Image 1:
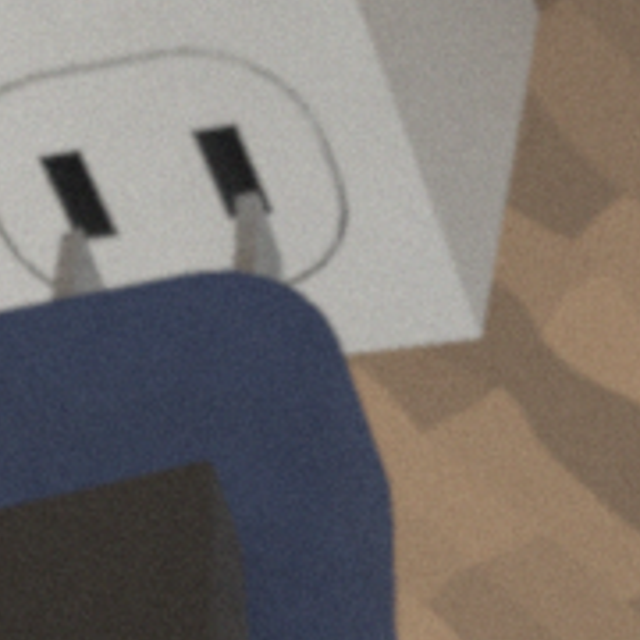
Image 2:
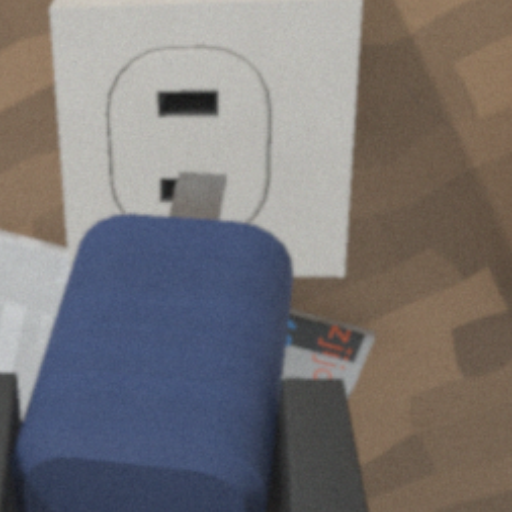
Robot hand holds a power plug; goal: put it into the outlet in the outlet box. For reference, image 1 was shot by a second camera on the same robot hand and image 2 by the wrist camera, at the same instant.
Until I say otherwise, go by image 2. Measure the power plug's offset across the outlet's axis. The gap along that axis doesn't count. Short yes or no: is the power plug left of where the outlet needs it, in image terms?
No

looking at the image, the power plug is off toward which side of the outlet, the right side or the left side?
the right side

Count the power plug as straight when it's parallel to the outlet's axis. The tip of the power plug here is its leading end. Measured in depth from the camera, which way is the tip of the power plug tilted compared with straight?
Toward the camera

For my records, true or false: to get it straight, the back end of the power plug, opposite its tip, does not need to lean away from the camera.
True

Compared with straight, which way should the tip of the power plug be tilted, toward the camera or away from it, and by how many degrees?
Away from the camera, 10°

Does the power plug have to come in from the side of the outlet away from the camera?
Yes

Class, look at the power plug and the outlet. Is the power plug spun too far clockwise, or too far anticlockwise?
clockwise
